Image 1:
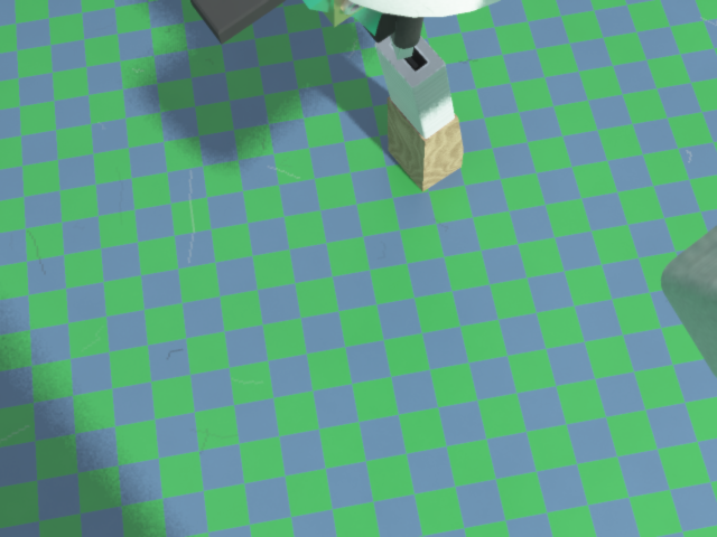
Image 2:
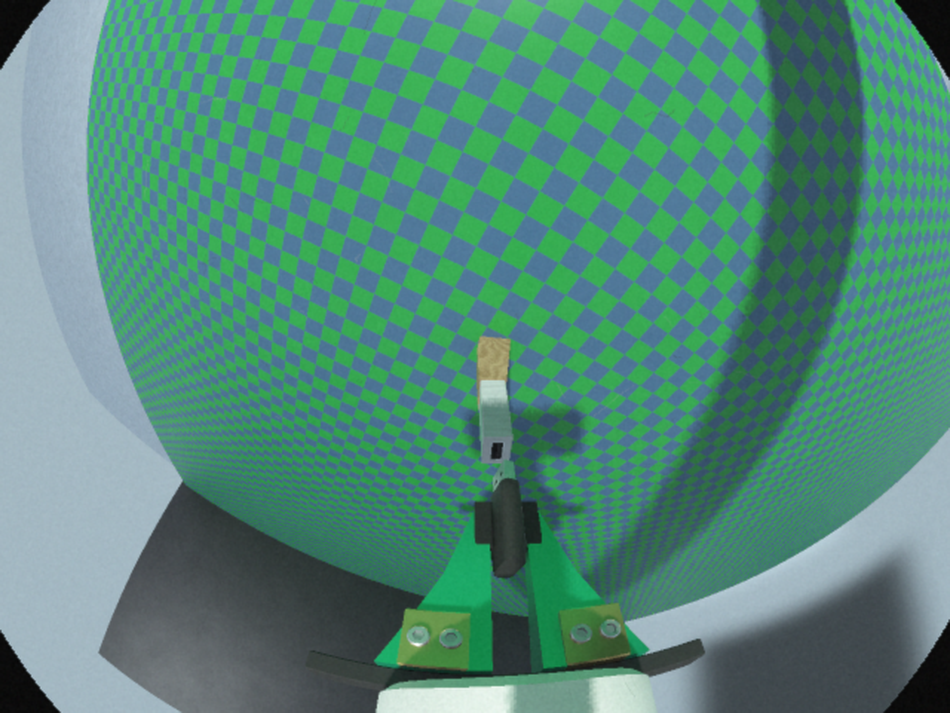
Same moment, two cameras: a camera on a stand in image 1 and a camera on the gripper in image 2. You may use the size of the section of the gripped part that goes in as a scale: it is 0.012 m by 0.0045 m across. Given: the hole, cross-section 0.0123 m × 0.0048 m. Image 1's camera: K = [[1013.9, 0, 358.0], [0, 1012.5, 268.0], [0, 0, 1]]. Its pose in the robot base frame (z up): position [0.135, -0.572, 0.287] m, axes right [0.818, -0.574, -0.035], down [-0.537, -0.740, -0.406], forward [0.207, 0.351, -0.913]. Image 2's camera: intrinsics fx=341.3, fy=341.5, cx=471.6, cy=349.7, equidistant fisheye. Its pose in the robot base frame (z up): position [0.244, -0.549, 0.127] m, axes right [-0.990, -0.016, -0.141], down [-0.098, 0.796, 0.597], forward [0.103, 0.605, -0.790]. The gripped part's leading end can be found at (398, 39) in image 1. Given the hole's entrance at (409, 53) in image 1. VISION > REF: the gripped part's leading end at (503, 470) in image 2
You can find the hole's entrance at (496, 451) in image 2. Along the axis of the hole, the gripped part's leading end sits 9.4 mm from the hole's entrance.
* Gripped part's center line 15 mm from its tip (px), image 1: (401, 18)
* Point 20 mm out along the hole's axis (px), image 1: (400, 16)
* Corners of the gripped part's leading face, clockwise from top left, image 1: (384, 22), (399, 18), (412, 56), (397, 60)
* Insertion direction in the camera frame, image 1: [0.17, 0.31, 0.93]
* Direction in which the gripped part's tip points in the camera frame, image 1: [-0.01, 0.16, 0.99]
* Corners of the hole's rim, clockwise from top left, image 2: (492, 442), (503, 442), (501, 459), (490, 459)
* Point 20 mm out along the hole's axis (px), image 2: (500, 491)
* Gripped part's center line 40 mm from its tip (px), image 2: (508, 549)
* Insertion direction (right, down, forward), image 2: [-0.02, -0.60, 0.80]
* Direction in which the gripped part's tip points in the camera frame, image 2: [0.02, -0.40, 0.92]
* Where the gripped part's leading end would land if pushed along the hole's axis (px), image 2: (501, 452)
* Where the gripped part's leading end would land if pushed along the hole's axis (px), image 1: (402, 56)
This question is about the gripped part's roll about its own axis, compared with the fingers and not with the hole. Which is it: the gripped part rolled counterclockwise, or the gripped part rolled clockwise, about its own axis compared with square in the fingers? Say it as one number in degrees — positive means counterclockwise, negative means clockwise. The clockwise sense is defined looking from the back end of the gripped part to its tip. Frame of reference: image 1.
-19
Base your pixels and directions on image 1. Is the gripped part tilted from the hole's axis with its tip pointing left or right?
Left
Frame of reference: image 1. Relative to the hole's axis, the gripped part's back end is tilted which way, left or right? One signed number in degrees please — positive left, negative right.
-8
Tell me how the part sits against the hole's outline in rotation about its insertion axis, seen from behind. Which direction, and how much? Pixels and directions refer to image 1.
Clockwise, 19 degrees
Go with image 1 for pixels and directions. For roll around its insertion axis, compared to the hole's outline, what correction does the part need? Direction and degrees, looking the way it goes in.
Counterclockwise 19°
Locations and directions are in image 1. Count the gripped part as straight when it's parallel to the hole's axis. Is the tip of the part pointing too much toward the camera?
No
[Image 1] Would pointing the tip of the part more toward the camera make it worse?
No
